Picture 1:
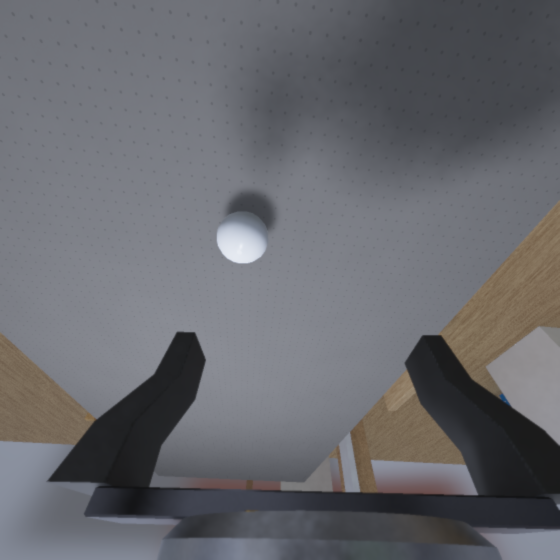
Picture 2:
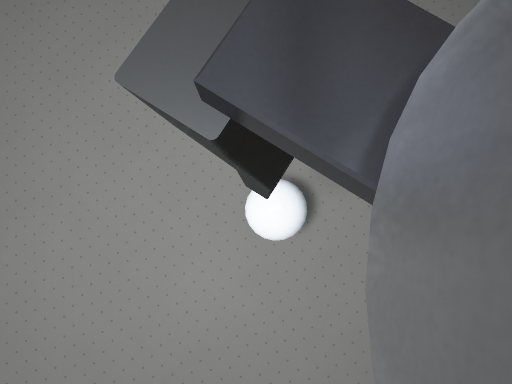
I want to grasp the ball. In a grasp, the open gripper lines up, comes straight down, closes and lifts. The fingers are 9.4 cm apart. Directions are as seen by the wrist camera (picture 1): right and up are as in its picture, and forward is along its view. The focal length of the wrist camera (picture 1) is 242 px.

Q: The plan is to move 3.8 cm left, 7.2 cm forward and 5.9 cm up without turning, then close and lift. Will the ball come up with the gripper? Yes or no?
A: Yes

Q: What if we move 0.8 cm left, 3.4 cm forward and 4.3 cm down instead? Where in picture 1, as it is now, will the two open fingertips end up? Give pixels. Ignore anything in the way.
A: (206, 404) and (366, 407)

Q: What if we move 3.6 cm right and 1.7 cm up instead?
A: (280, 309) and (493, 311)

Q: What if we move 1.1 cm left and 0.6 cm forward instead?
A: (181, 343) and (381, 346)

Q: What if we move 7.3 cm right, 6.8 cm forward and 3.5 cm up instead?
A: (330, 273) and (461, 275)
